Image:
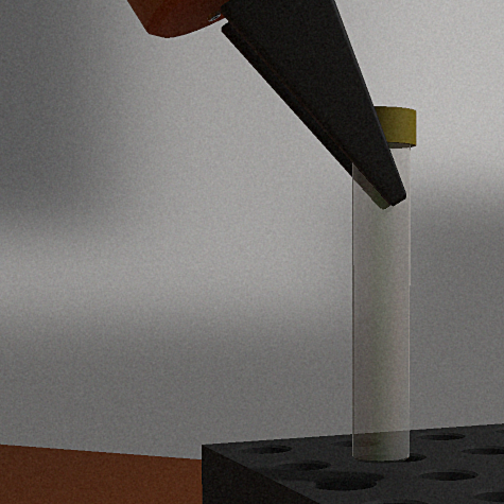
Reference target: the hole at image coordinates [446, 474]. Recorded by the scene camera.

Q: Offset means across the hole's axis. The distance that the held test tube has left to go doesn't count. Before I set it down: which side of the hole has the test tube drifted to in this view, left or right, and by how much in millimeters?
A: Left, 23 millimeters
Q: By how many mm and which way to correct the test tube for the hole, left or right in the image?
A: 23 mm right
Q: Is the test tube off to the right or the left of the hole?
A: It's off to the left.
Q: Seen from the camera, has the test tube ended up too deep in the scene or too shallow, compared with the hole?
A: Too shallow
